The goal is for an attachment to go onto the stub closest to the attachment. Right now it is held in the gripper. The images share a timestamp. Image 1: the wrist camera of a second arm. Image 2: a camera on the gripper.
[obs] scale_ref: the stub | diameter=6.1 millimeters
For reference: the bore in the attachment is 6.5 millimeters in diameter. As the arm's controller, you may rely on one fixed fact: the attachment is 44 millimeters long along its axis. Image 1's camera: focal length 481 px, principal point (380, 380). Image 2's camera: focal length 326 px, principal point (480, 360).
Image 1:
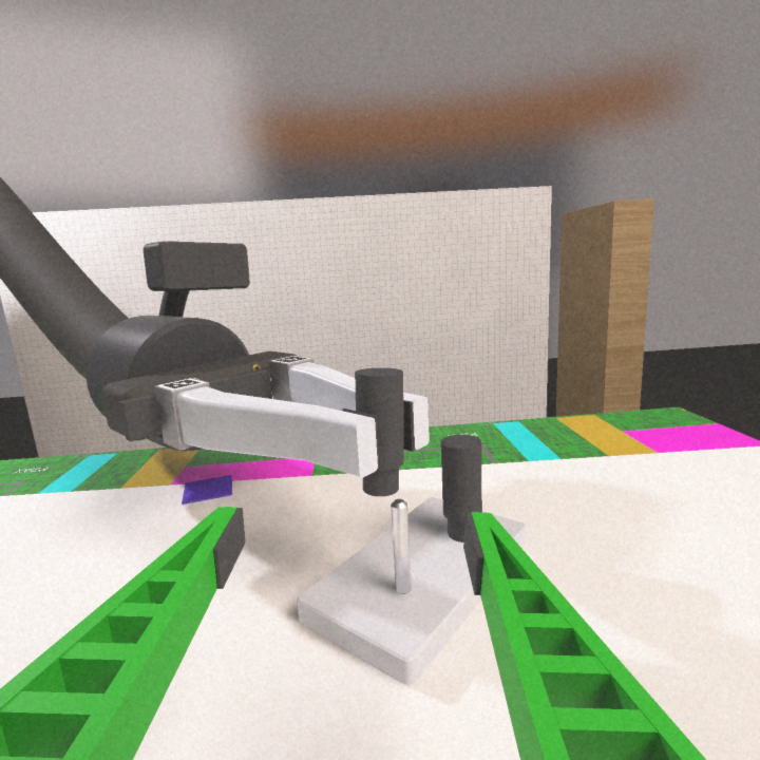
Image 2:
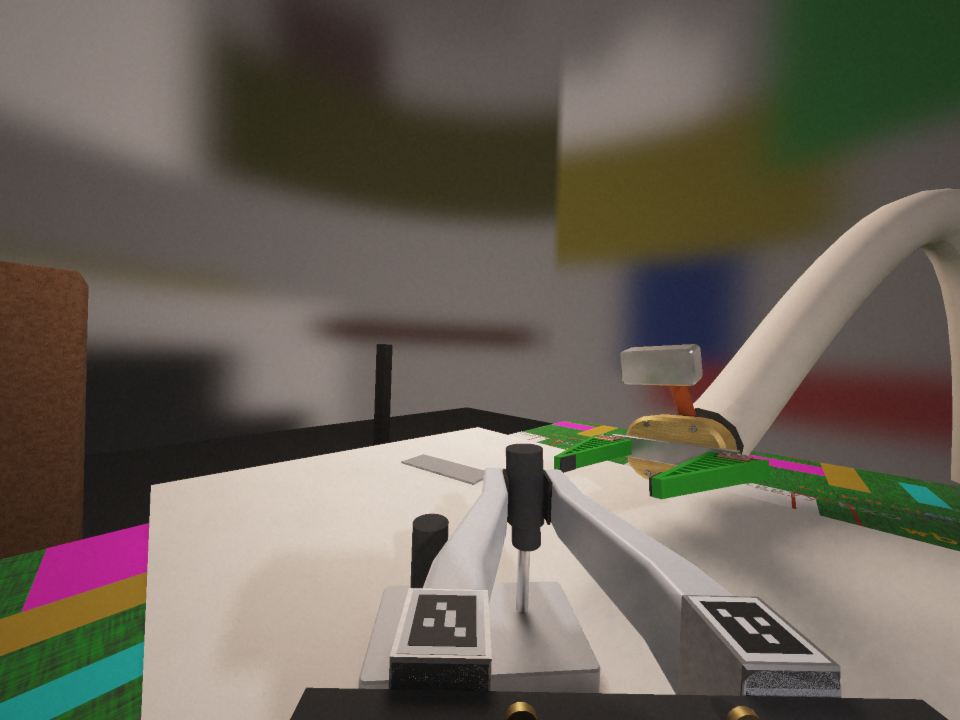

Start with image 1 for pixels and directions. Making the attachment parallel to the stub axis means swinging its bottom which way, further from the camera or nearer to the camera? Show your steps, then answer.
Bottom at (380, 489)
30 mm back along its center line: (379, 411)
If it were straight, that would be at (376, 412)
The difference has a component of 1.1 px further from the camera
At about 0.83 px/mm, that's 1.1 / 0.83 = 1.3 mm
Its top leans asin(1.3 / 30) = 2° that way, so its bottom points nearer to the camera
=> further
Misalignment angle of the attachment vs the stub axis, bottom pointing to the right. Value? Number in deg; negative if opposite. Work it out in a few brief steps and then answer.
Bottom at (380, 489)
30 mm back along its center line: (379, 411)
If it were straight, that would be at (376, 412)
The difference has a component of 3.6 px to the right
At about 2.79 px/mm, that's 3.6 / 2.79 = 1.3 mm
Its top leans asin(1.3 / 30) = 2° that way, so its bottom points to the left
=> -2
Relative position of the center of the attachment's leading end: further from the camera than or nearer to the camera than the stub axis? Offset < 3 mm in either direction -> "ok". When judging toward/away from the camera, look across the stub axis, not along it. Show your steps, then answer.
Image 1: bottom at (380, 489), stub at (398, 501)
Image 2: bottom at (526, 543), stub at (524, 535)
Let g be the gap along the axis, d the offset away from image 1's camera, and s the offset to the right in image 1
s ≈ -6.3 mm
In image 1 it looks 4.5 mm out along the axis: 0.89 g + 0.46 d + 0.01 s = 4.5
In image 2 it looks -3.0 mm out along the axis: 0.88 g - 0.38 d + 0.29 s = -3.0
Solving: g = 1.6 mm, d = 6.8 mm
=> further
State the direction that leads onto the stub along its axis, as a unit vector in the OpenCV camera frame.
[0.06, 0.97, 0.23]
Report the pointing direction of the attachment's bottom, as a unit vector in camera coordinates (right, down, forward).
[0.02, 0.98, 0.19]
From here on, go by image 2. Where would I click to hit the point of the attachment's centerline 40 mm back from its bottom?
(524, 457)
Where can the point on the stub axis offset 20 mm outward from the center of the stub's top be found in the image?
(526, 495)
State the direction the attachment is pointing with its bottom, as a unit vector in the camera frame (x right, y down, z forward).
[0.02, 1.00, 0.01]
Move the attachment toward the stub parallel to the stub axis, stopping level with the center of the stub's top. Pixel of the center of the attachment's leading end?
(526, 546)
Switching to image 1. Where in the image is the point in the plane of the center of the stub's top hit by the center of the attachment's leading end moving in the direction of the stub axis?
(381, 493)
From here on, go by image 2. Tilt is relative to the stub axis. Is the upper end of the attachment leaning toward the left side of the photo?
Yes
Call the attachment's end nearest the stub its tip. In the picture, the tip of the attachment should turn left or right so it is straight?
left
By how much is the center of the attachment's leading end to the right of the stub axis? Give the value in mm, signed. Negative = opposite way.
0.9
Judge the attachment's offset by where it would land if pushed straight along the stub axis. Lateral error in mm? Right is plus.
0.9 mm
